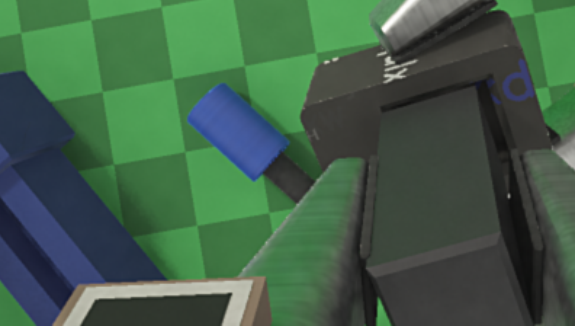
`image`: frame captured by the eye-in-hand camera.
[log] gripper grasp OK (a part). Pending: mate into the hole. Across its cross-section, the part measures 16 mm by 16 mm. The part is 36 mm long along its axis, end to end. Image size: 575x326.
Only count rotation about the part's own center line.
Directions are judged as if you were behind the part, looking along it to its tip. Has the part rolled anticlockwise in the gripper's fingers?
Yes
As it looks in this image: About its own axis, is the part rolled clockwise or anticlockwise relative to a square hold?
Anticlockwise
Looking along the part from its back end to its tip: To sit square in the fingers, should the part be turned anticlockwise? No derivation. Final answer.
No
